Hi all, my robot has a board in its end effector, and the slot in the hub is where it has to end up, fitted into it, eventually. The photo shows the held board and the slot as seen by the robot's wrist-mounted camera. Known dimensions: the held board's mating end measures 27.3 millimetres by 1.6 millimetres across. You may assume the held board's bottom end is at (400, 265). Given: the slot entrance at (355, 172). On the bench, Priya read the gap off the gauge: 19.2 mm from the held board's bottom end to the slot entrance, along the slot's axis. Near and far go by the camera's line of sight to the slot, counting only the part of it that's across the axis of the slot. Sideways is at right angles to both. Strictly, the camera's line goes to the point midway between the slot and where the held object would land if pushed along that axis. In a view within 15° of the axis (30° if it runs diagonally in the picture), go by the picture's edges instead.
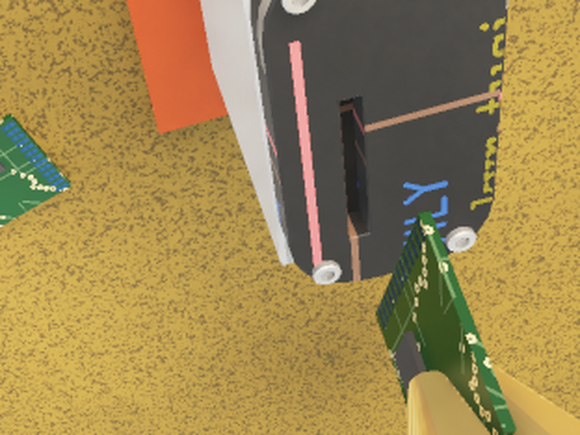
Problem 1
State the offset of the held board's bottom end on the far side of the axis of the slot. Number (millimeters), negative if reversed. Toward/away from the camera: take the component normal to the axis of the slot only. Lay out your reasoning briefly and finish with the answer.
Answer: Leading end at (400, 265), slot at (355, 172)
Gap along the axis ≈ 19.2 mm
Pushed straight in, it lands at (361, 182)
Its miss has a component of 11.9 px away from the camera
Scale that way ≈ 4.46 px/mm
Offset = 11.9 / 4.46 = 2.7 mm
So: 2.7
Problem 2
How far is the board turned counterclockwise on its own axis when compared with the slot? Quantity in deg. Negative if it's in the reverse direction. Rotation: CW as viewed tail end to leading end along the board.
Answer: -10
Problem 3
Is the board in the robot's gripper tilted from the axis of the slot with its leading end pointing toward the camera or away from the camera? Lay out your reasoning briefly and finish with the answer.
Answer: Leading end at (400, 265)
10 mm back along its center line: (421, 323)
If it were straight, that would be at (423, 314)
The difference has a component of 8.9 px away from the camera
At about 4.31 px/mm, that's 8.9 / 4.31 = 2.1 mm
Its tail end leans asin(2.1 / 10) = 12° that way, so its leading end points toward the camera
So: Toward
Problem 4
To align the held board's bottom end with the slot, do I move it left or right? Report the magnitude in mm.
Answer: 0.2 mm left
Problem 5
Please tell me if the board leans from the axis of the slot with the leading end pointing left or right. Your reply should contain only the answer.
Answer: Right
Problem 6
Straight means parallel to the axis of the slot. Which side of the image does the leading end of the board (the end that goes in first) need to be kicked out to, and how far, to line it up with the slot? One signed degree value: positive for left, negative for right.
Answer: 4°
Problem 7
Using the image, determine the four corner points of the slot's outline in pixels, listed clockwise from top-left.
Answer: (339, 102), (362, 96), (369, 233), (349, 238)
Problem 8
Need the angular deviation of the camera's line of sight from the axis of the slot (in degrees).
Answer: 44
